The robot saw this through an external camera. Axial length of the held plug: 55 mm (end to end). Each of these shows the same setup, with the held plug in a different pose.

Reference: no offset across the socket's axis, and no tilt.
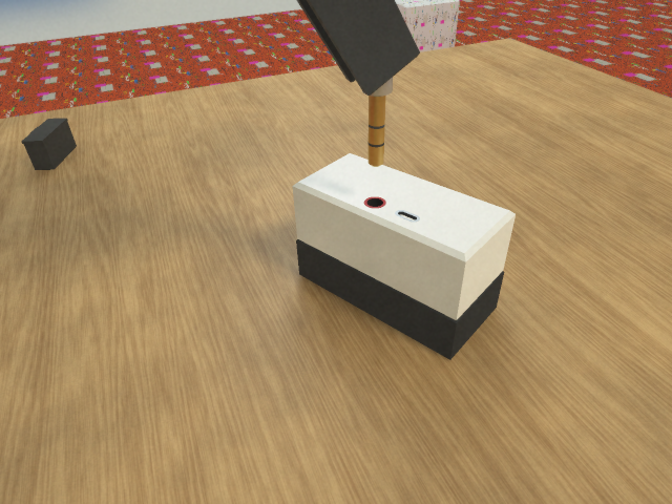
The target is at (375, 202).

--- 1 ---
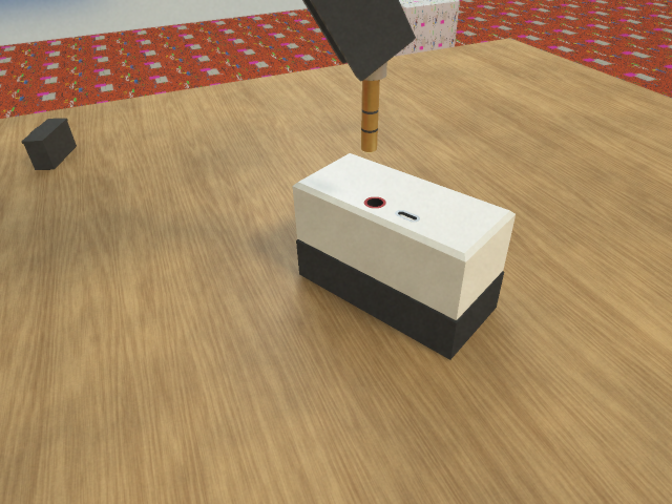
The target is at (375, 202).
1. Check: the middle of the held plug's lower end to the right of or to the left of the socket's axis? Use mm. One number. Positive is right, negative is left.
-2.8
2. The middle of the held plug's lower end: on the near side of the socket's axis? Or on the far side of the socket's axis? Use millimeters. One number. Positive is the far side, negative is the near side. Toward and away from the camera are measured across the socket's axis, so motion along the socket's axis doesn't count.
-1.2
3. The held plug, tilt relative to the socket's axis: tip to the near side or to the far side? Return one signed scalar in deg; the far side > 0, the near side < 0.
+2
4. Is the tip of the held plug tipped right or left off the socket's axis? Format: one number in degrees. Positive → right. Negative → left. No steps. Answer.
-1
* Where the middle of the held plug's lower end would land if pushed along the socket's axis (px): (368, 204)

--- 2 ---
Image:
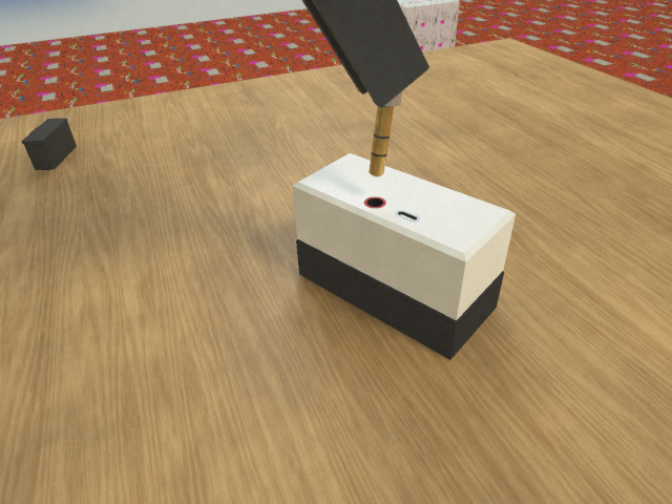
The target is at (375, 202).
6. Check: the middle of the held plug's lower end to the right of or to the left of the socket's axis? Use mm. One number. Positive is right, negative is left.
+0.2
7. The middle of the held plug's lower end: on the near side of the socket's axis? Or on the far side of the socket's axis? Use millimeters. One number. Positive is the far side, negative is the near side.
+3.0
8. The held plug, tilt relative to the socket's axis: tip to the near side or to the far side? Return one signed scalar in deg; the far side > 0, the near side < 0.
-7
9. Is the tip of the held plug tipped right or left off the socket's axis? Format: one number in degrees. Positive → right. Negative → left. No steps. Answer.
-6
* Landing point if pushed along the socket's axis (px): (375, 198)

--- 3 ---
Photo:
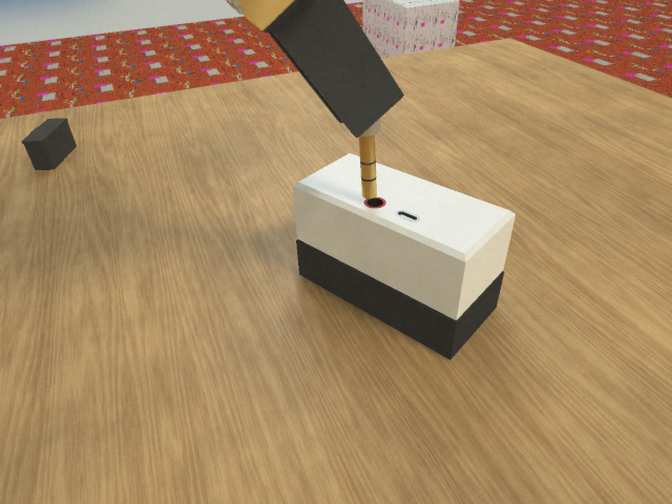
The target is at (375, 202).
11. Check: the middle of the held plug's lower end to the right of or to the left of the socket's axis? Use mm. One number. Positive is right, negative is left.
-2.3
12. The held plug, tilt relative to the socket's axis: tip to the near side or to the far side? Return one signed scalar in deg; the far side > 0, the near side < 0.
+1
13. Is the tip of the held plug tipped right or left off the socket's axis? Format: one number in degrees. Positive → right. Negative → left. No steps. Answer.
+3
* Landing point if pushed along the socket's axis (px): (369, 202)

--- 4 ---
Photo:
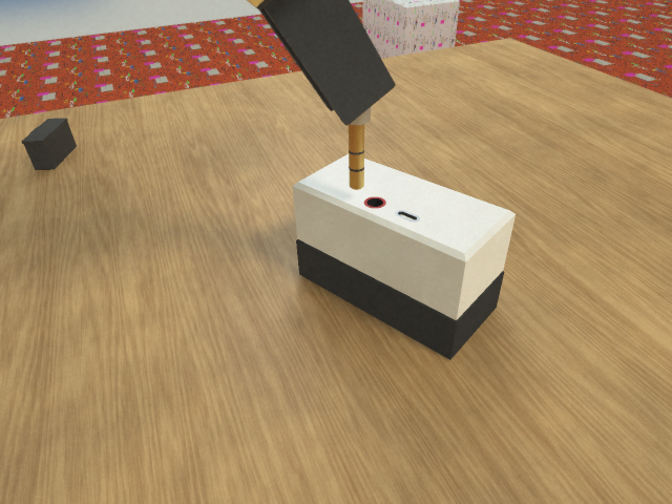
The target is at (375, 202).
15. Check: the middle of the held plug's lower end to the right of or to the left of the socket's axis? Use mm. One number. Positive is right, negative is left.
-7.8
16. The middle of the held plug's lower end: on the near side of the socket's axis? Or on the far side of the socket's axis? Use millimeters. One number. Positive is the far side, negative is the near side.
+1.1
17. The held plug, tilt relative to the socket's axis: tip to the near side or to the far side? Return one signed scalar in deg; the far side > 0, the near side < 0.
0
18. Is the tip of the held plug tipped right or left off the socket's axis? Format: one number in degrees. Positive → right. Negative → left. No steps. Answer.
0
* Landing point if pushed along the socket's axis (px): (356, 201)

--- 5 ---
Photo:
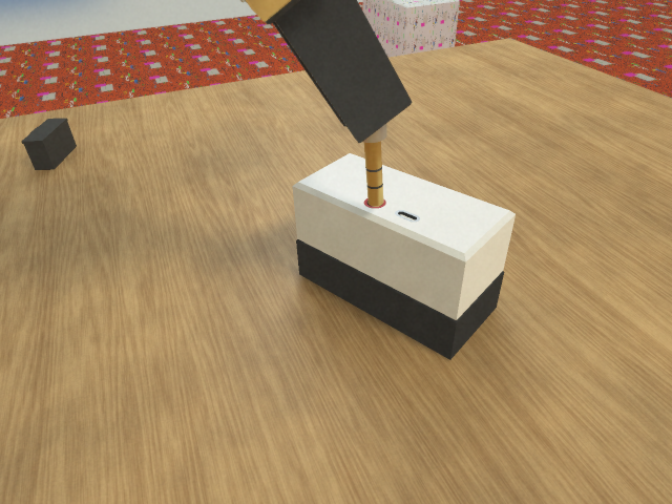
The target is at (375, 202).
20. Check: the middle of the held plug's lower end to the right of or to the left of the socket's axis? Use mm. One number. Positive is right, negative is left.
+0.4
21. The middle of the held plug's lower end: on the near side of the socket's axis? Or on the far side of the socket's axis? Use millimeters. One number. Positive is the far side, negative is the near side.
-8.6
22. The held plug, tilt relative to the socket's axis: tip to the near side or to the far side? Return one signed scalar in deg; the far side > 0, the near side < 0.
+2
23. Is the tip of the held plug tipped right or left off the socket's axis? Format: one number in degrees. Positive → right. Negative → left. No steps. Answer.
+4
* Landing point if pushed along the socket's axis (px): (375, 213)

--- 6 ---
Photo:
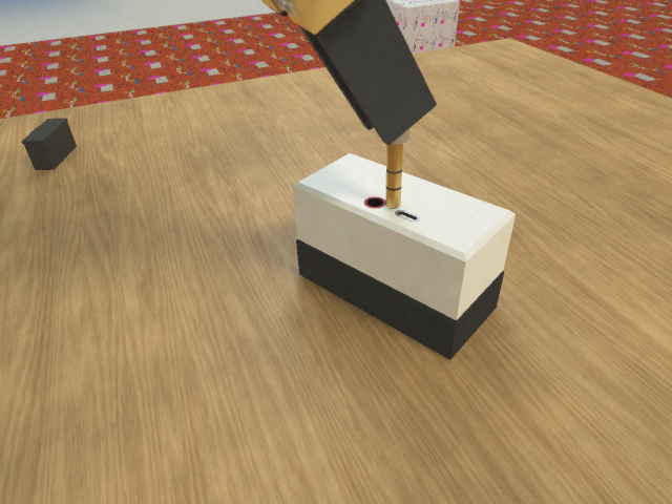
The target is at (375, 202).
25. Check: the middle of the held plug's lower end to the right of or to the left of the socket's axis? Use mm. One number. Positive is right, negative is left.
+7.6
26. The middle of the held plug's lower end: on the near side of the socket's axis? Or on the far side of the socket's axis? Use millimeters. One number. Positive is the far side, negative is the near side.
-3.3
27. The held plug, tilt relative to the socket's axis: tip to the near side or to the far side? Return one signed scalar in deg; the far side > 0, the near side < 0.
-2
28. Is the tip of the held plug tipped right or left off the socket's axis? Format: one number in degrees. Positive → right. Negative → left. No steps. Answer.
+1
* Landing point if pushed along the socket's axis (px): (393, 207)
